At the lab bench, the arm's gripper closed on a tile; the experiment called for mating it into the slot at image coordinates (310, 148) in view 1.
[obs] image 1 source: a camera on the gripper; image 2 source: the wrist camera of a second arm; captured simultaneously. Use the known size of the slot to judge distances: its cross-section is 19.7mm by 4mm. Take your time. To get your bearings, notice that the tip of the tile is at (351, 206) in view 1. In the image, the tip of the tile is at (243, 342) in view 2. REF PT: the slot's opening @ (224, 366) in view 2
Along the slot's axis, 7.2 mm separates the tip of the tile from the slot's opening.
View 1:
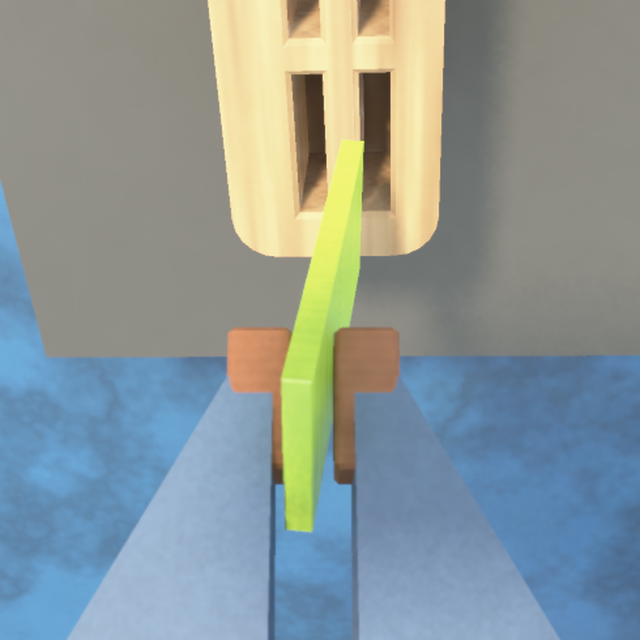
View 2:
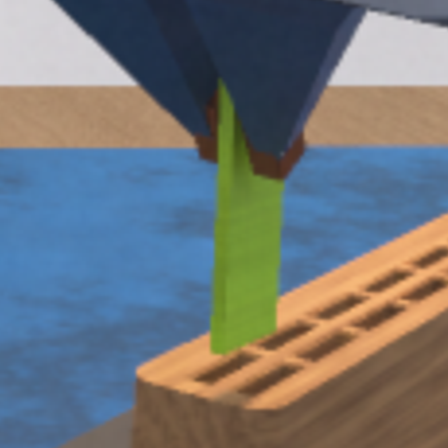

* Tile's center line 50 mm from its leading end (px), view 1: (298, 457)
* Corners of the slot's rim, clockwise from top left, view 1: (290, 76), (322, 75), (328, 214), (299, 214)
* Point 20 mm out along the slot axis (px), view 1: (299, 220)
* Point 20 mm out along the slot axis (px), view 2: (235, 260)
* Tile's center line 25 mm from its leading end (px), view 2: (250, 203)
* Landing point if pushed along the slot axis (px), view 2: (239, 381)
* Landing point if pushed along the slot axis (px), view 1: (353, 181)
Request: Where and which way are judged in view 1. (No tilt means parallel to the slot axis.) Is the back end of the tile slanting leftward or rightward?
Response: It slants leftward.
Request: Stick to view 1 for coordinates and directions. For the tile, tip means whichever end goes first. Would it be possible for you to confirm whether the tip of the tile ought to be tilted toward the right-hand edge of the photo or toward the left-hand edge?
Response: It ought to be tilted toward the left-hand edge.
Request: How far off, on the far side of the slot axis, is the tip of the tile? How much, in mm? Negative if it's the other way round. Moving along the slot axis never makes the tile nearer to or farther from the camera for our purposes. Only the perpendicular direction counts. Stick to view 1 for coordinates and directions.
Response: 4.1
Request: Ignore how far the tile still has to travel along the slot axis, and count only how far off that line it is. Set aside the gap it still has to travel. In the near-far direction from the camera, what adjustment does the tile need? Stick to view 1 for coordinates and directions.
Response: Move it nearer the camera.
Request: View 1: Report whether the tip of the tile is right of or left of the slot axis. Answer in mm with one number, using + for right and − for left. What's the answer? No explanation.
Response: 6.2
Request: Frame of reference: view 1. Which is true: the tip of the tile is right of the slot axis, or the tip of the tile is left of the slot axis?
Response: Right
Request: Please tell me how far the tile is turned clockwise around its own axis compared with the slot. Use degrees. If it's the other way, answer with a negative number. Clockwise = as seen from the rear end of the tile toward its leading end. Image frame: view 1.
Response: 2.9
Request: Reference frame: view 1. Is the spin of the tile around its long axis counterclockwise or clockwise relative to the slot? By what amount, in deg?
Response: Clockwise, 2.9°
